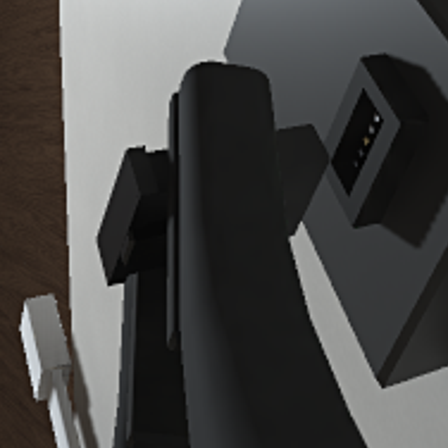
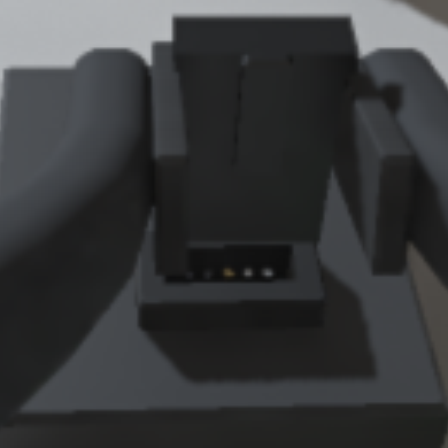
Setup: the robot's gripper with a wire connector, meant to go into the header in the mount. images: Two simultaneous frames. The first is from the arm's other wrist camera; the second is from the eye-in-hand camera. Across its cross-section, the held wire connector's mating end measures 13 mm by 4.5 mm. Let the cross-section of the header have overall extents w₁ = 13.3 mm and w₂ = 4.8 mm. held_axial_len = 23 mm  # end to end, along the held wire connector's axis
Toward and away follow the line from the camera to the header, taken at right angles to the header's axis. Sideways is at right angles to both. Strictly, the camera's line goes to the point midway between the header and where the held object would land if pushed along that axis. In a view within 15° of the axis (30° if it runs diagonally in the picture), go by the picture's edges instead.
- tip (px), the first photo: [305, 179]
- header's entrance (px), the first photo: [355, 142]
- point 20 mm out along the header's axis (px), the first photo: [209, 170]
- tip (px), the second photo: [246, 227]
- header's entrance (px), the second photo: [229, 263]
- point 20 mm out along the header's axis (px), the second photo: [241, 116]
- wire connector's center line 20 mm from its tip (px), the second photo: [261, 60]
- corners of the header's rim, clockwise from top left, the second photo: [162, 246], [291, 244], [298, 281], [164, 284]
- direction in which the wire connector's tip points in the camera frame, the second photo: [0.00, 0.78, 0.63]
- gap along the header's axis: 9 mm
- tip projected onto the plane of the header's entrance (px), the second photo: [239, 292]
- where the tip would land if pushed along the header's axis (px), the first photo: [372, 165]
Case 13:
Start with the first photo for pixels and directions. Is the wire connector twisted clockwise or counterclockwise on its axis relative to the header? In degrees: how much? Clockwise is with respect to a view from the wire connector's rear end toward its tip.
clockwise, 2 degrees
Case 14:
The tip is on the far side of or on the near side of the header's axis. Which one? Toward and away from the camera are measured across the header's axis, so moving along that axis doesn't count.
near side
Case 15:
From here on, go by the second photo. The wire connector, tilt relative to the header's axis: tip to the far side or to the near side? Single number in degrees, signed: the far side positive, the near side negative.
0
